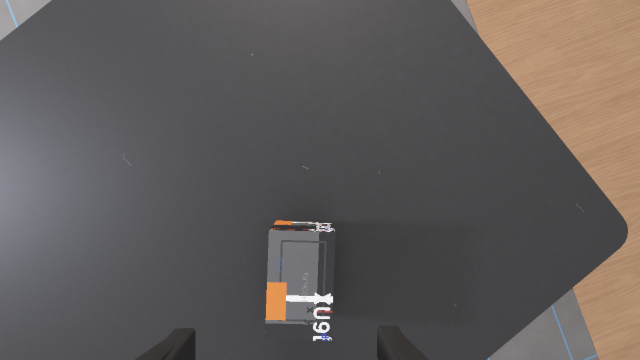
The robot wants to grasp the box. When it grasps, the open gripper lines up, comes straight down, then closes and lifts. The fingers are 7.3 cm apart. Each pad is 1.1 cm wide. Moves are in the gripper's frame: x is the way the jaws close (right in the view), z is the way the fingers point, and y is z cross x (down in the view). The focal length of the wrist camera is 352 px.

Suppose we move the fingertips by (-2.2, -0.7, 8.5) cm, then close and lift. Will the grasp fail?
Yes.

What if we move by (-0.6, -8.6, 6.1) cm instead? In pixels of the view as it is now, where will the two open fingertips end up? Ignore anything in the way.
(220, 145) and (347, 145)
